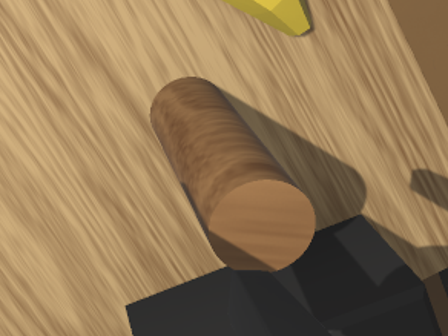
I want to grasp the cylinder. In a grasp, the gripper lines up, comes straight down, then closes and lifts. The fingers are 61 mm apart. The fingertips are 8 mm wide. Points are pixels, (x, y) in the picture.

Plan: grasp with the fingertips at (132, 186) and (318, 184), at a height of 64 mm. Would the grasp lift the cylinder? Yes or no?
Yes
